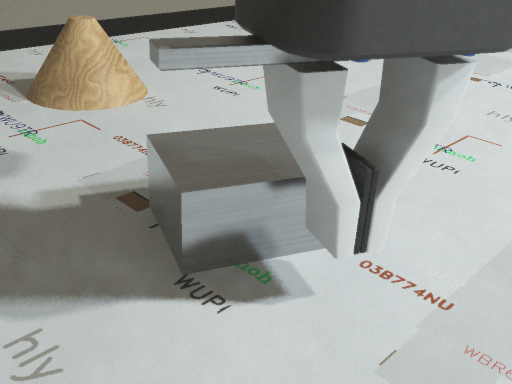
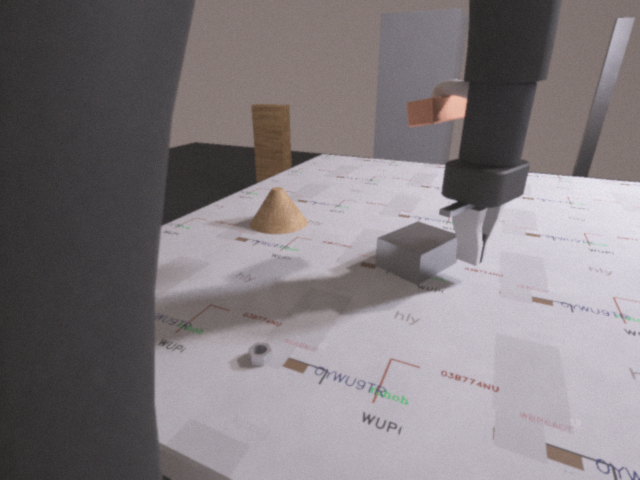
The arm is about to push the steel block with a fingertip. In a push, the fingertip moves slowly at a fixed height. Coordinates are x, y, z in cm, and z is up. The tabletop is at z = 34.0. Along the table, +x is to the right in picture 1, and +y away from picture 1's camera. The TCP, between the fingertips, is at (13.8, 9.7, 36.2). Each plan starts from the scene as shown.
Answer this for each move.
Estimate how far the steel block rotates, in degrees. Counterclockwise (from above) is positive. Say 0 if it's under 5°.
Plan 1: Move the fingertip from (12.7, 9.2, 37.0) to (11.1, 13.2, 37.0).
0
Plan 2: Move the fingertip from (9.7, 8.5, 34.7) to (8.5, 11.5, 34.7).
-16
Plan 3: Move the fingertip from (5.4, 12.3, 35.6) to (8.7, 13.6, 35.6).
0
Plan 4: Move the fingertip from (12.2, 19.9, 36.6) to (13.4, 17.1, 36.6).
-23
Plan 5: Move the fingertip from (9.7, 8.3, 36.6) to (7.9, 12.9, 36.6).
-33
